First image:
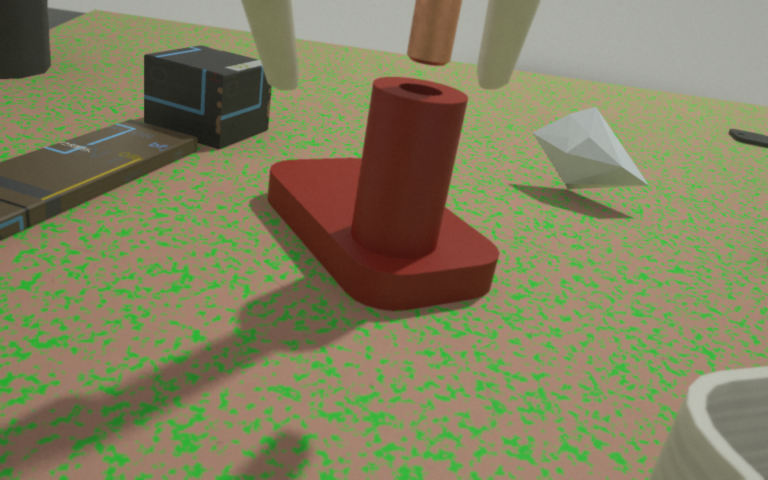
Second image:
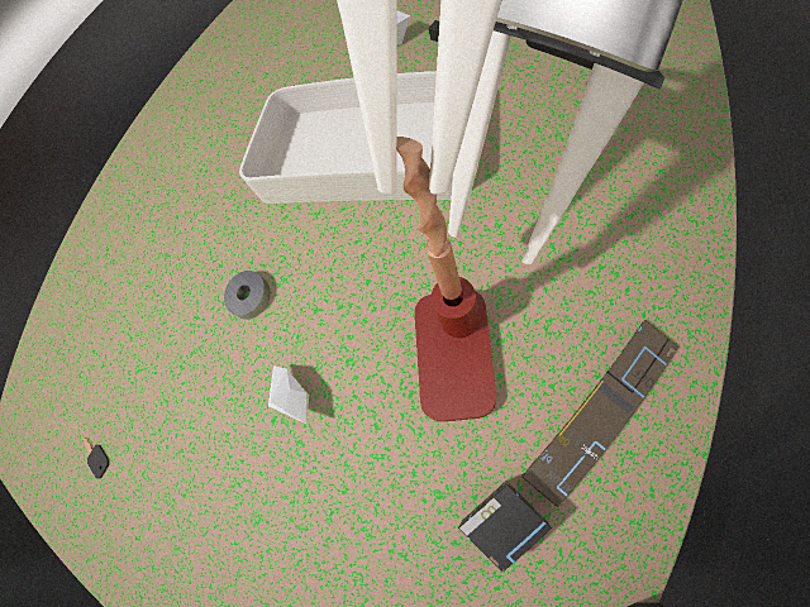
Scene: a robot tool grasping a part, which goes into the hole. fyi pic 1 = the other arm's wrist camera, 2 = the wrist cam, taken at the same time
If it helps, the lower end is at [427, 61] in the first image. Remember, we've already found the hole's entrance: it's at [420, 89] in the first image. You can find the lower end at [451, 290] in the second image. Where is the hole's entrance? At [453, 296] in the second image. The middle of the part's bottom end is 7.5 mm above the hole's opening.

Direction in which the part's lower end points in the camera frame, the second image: [0.20, 0.36, 0.91]
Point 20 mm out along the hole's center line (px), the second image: [449, 283]
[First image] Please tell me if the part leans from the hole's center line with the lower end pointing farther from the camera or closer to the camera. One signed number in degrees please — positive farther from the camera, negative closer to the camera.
0
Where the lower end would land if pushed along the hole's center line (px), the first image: [422, 90]
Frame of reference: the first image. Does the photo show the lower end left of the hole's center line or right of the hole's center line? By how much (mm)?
Right, 0.5 mm
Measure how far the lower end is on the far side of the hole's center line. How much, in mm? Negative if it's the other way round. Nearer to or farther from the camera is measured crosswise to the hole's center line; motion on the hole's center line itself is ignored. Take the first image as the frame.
-0.8
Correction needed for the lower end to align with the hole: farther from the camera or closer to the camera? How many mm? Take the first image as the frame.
Farther, 0.8 mm
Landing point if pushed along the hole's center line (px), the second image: [453, 295]
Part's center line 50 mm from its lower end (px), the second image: [439, 250]
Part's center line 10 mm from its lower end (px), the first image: [435, 21]
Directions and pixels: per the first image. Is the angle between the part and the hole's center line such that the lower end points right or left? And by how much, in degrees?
0 degrees
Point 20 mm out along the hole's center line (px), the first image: [435, 10]
